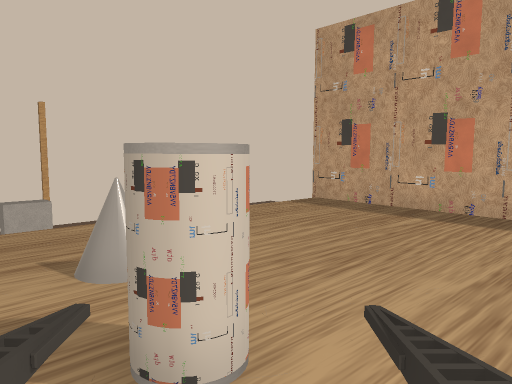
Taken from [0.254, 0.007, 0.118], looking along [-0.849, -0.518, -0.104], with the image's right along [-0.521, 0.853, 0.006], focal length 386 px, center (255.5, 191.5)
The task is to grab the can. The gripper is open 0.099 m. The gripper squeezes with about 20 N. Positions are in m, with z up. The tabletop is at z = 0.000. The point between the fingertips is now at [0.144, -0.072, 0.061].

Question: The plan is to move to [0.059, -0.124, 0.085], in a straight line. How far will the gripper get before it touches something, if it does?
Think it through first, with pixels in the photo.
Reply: Path of the gripper's tip: [227, 310] to [240, 206]
Height above the table: 0.061 m to 0.085 m
After 0.054 m, a finger hits the can at [133, 238].
Answer: About 0.054 m

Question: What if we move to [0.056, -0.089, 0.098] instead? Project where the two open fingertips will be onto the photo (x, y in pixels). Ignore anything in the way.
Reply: [206, 187] and [380, 188]

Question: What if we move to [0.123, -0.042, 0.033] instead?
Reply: [194, 380] and [458, 381]
